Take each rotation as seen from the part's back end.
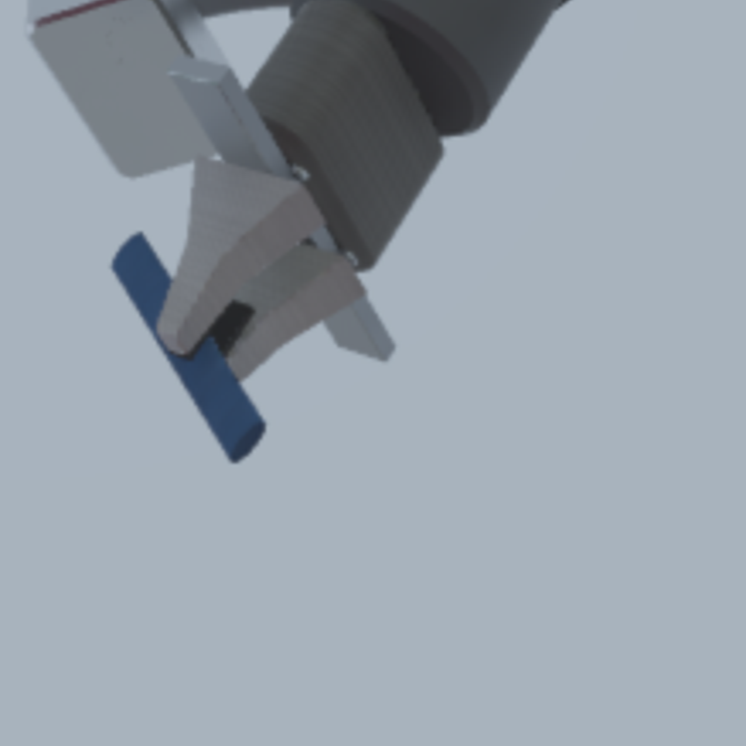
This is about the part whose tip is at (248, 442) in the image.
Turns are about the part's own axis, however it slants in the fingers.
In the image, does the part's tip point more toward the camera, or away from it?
Toward
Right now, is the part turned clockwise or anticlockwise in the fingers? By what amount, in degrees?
Clockwise, 26 deg
